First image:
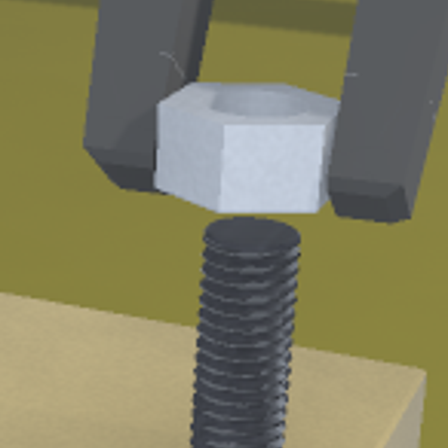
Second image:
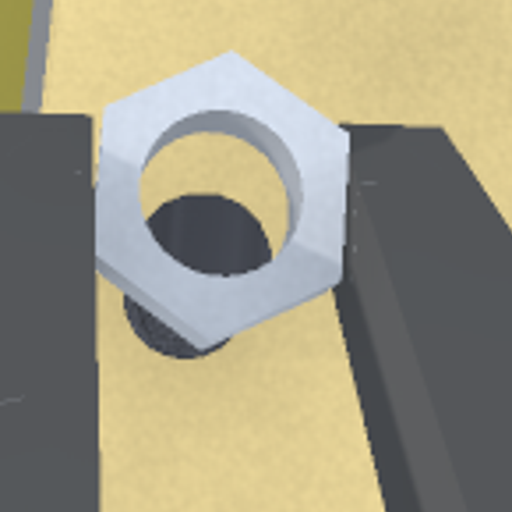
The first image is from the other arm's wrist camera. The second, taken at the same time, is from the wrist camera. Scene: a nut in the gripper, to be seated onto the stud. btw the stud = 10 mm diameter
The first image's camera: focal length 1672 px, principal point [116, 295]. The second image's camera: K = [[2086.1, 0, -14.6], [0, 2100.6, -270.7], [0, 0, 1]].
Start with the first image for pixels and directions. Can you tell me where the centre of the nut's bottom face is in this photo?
[249, 188]
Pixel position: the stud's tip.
[252, 231]
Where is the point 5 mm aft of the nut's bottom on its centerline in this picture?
[252, 138]
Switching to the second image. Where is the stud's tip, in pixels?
[204, 262]
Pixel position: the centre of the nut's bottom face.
[211, 210]
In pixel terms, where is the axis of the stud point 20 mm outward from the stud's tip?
[227, 224]
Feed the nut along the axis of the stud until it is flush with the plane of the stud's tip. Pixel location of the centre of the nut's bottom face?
[205, 220]
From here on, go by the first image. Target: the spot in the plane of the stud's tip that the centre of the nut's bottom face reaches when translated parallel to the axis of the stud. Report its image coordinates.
[245, 239]
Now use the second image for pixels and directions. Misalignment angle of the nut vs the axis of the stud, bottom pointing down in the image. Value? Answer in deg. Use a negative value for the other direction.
0
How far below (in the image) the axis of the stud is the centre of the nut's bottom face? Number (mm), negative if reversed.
-2.9
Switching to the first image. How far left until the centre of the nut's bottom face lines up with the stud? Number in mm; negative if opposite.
-0.6
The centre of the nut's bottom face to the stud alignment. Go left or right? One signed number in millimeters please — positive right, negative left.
0.6
